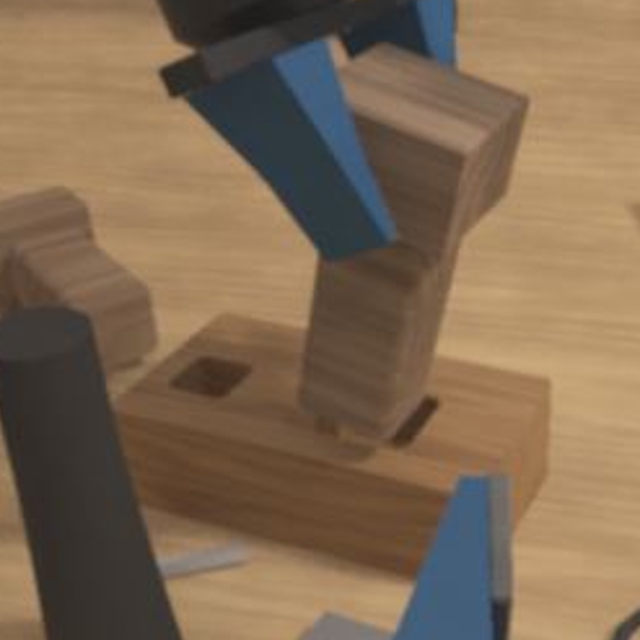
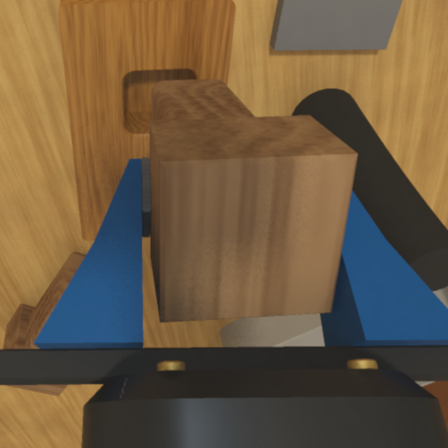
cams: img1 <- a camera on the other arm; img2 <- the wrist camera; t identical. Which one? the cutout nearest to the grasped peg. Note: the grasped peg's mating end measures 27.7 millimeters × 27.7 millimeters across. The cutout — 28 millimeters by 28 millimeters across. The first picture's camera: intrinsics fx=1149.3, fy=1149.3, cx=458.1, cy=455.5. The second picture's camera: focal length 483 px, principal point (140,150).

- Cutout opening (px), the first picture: (377,413)
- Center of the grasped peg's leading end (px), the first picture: (361,396)
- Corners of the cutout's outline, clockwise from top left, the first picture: (354,379), (443,398), (402,451), (308,429)
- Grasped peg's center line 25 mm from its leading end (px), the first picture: (376,319)
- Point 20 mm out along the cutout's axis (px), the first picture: (373,351)
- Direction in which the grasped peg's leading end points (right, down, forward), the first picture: [-0.20, 0.75, 0.63]
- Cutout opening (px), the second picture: (159,104)
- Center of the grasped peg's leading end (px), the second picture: (188,116)
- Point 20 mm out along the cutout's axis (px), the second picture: (166,132)
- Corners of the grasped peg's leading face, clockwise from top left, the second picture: (151,81), (227,78), (223,149), (151,152)
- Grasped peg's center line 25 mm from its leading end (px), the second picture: (201,140)
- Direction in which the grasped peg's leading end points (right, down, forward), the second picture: [-0.07, -0.38, 0.92]
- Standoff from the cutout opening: 11.2 mm
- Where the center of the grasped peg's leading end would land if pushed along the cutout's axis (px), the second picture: (184,101)
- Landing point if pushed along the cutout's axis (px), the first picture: (364,431)
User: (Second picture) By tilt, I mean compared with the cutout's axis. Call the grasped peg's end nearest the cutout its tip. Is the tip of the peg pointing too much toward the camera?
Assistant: No
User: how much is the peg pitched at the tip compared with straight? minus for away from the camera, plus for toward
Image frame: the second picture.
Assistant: -13°
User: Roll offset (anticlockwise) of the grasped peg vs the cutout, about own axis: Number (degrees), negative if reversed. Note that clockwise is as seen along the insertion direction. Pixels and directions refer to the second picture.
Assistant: 0
